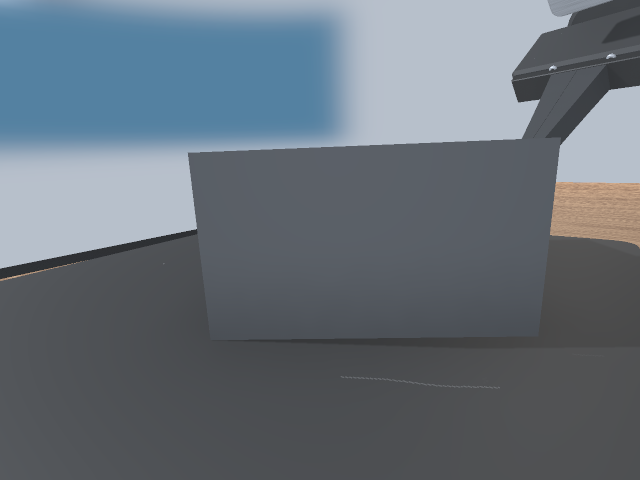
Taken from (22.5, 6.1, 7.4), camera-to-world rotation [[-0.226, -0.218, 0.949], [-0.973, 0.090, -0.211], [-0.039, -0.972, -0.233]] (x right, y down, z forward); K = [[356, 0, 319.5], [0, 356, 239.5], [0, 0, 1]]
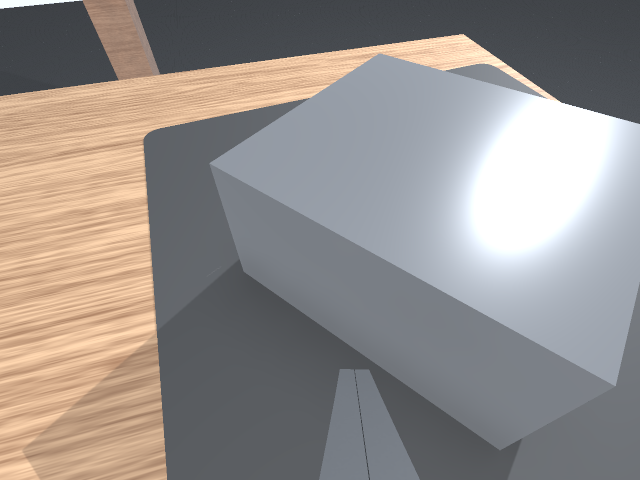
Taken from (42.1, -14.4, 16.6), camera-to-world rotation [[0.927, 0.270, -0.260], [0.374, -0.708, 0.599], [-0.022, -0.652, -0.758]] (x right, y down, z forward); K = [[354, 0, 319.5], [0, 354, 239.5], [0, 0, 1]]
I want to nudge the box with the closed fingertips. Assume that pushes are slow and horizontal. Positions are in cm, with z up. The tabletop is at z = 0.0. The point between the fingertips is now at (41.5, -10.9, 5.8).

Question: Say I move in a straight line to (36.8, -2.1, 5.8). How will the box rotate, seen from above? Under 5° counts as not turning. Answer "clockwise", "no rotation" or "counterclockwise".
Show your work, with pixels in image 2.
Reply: The push goes from (353, 390) to (318, 176).
In image 2, it goes mostly up.
The center of mass is at (427, 212). Projected to the push's height, it's at (436, 183).
The push's line passes left of the center of mass.
Pushing up, left of the center of mass, turns it clockwise.
Answer: clockwise
